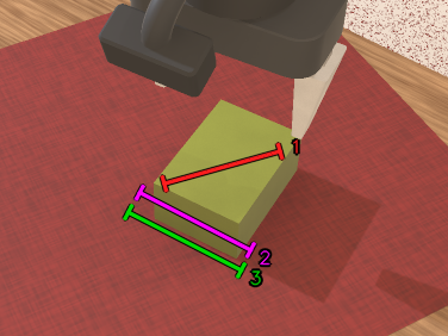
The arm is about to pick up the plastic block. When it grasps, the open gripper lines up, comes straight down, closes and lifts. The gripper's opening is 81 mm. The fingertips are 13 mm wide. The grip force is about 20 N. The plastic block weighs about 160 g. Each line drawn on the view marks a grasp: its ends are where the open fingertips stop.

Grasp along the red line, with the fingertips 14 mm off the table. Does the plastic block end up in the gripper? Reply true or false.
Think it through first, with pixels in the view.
Open fingertips: (164, 183) and (280, 151)
Way in: a finger hits the plastic block at (286, 134).
Answer: false
